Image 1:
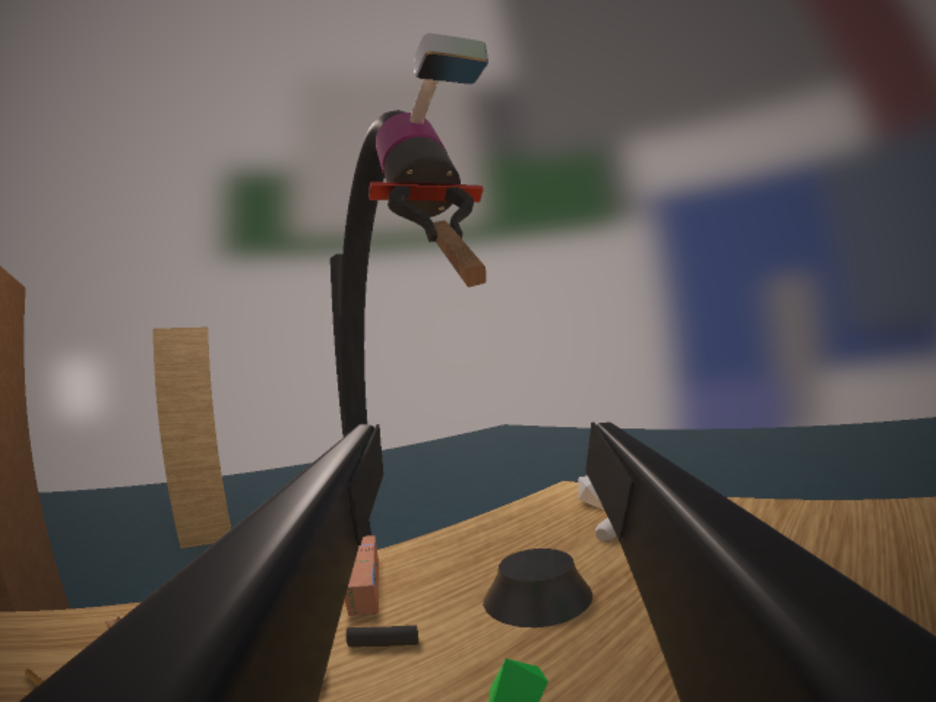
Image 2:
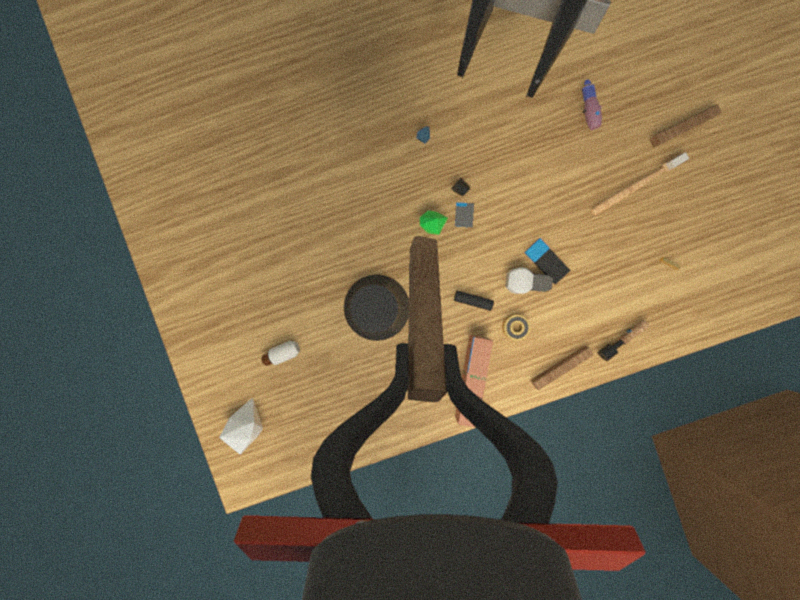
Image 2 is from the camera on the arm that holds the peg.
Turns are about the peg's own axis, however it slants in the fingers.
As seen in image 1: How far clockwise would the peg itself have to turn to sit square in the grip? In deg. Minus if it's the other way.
13
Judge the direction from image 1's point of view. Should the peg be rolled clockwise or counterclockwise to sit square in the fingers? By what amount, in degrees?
clockwise, 13 degrees
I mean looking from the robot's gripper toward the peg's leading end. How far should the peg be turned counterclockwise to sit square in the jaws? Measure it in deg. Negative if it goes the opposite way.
13
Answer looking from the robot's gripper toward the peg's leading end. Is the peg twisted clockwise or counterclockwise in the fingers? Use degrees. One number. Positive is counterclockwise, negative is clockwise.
-13
